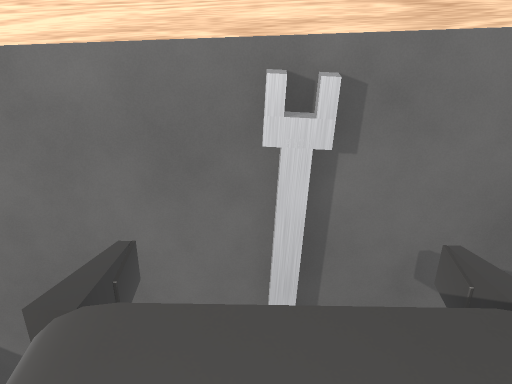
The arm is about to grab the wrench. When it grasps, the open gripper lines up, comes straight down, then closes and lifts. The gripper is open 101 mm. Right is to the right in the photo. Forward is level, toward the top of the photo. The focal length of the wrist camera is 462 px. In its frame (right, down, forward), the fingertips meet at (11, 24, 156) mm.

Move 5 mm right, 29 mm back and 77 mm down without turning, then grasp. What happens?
It's held firmly, and lifts cleanly.

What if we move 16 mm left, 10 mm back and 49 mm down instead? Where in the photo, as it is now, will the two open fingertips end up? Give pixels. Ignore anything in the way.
(132, 213) and (360, 216)

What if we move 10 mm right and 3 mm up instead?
(165, 265) and (471, 270)

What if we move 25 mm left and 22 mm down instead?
(86, 226) and (352, 230)
